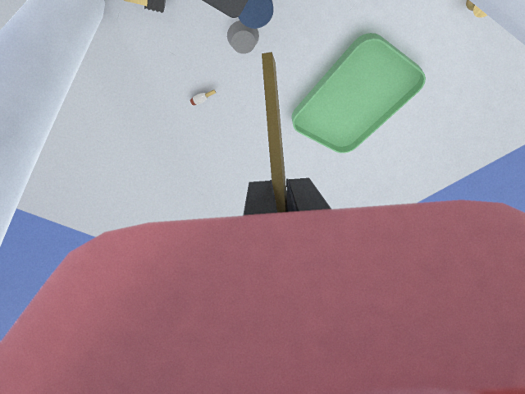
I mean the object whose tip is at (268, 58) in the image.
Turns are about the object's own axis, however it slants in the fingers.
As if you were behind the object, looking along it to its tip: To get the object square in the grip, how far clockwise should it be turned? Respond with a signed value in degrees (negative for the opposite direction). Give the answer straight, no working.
11.5

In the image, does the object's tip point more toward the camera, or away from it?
away

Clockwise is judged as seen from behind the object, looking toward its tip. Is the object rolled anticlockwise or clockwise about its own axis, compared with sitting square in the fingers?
anticlockwise
